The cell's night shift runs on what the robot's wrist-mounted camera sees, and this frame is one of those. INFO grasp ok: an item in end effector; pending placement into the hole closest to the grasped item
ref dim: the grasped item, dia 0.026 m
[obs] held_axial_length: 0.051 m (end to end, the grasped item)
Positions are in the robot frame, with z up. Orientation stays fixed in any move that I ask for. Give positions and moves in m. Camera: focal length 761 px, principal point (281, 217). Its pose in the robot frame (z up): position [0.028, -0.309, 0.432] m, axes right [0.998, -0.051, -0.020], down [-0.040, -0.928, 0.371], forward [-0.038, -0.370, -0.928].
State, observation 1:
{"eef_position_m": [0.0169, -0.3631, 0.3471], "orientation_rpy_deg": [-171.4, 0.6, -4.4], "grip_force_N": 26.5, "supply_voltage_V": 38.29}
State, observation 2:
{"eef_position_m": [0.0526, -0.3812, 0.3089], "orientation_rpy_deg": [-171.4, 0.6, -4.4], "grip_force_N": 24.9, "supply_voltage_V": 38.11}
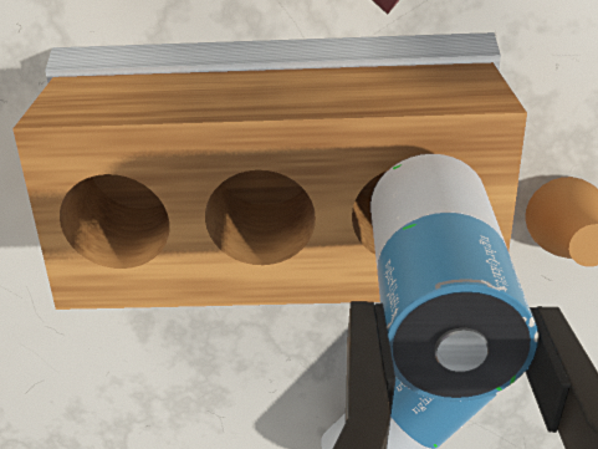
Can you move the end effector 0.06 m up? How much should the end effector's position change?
[0.0000, 0.0000, 0.0600]
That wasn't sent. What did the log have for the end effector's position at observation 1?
[0.0169, -0.3631, 0.3471]
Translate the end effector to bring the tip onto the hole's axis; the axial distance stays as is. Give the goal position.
[0.0487, -0.3865, 0.3081]
